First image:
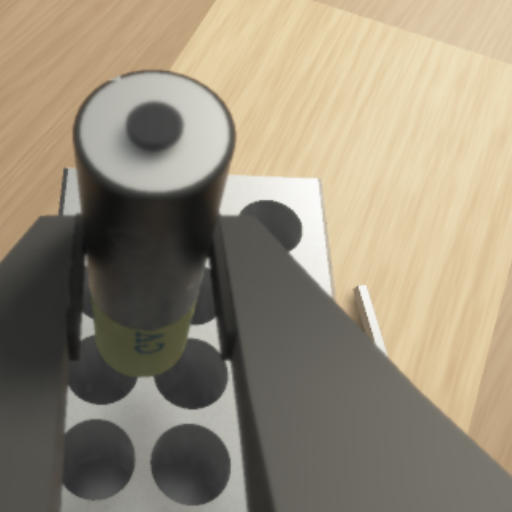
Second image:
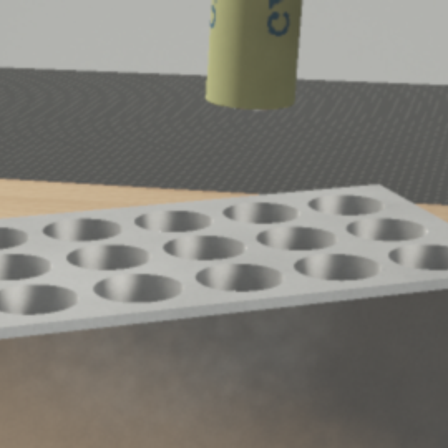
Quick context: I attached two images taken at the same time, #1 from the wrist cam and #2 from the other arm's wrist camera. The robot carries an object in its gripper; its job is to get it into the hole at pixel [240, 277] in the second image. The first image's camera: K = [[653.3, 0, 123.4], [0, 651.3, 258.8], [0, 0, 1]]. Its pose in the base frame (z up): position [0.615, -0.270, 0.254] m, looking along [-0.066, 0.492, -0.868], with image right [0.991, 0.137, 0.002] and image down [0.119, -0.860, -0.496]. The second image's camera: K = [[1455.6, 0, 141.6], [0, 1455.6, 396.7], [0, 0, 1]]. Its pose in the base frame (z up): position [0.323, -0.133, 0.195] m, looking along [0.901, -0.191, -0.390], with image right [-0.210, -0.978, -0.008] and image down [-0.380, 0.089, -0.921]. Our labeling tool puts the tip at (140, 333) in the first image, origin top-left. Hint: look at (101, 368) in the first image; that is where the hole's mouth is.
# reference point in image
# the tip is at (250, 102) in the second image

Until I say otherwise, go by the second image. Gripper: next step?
Tilt the object's tail end 2.6 degrees left, pivoting on its tip. Shift the object 1 mm left and 10 mm to the near side. Then push it straight in.
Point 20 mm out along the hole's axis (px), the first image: (99, 337)
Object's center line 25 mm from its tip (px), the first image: (144, 281)
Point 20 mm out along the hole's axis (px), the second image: (241, 183)
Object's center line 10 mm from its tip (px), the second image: (253, 53)
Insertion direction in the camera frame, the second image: [0.01, 0.92, 0.39]
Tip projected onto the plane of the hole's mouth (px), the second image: (246, 262)
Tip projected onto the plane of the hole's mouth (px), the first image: (137, 389)
